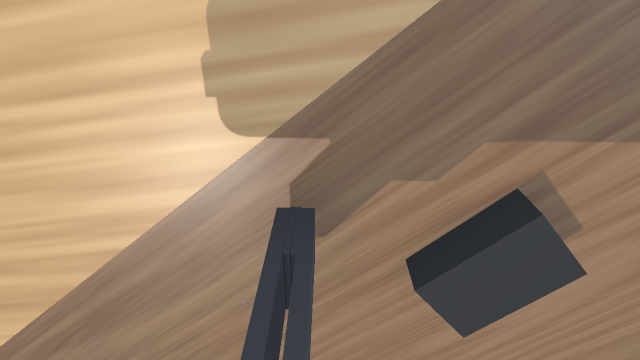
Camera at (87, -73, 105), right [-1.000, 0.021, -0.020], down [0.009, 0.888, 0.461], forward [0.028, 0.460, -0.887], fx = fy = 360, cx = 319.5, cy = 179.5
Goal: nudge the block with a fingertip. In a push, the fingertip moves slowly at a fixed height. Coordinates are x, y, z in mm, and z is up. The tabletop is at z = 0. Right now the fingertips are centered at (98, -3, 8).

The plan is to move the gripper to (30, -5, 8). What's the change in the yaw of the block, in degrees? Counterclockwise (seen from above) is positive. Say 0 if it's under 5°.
-18

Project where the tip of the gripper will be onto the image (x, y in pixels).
(506, 227)

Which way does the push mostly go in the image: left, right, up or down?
right

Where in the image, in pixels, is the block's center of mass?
(489, 266)

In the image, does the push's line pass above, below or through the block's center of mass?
Above it

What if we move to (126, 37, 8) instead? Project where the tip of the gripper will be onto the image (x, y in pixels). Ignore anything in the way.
(228, 318)

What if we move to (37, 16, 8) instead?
(473, 277)
